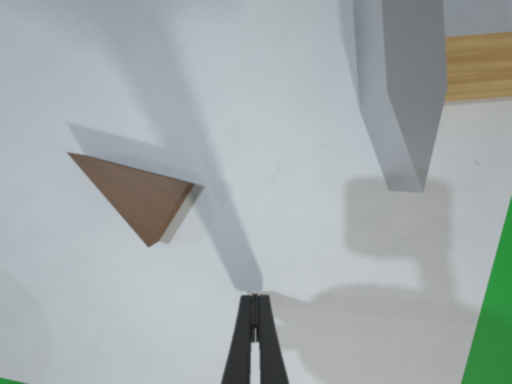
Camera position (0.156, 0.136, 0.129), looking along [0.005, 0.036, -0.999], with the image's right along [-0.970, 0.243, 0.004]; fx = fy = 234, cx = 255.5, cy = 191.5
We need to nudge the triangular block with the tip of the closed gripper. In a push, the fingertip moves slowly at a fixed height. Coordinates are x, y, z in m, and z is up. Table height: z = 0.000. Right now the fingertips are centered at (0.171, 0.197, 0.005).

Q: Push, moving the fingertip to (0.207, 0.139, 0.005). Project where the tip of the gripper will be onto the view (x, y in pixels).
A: (163, 213)

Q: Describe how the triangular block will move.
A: It slides along with almost no turn.
